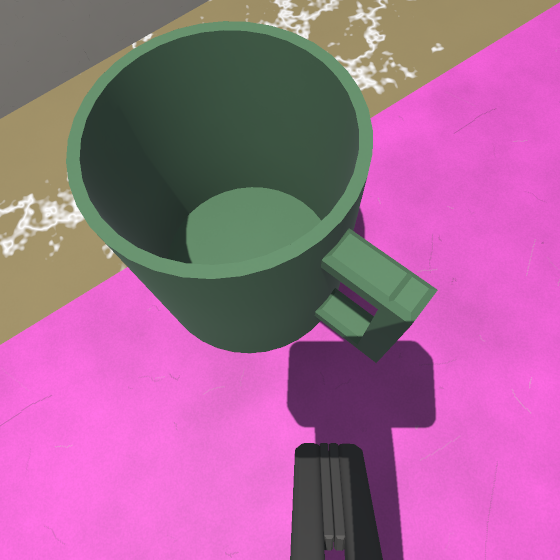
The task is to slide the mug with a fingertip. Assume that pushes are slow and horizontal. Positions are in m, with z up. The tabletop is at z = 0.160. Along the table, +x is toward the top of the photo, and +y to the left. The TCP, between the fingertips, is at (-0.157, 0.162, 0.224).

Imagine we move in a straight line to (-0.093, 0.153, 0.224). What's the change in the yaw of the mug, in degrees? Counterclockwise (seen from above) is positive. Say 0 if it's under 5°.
21

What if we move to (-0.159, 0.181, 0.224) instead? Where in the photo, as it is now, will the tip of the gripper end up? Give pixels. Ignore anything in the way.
(251, 458)

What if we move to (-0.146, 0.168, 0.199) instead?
(301, 412)

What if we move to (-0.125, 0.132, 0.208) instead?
(421, 337)
